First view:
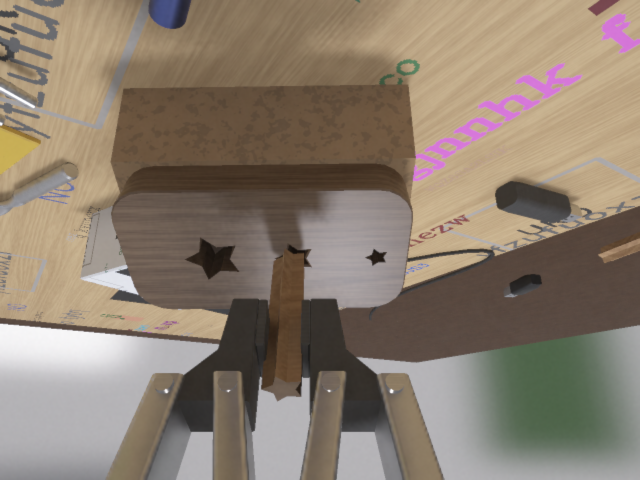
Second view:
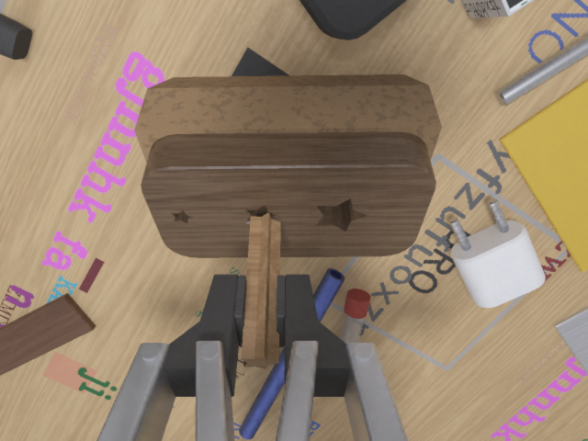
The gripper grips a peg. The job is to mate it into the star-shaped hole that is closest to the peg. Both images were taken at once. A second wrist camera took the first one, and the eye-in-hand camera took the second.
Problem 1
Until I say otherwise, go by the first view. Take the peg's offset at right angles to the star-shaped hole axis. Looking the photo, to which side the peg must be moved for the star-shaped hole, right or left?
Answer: Right
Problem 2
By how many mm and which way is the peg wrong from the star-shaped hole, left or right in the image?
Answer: 1.5 mm left
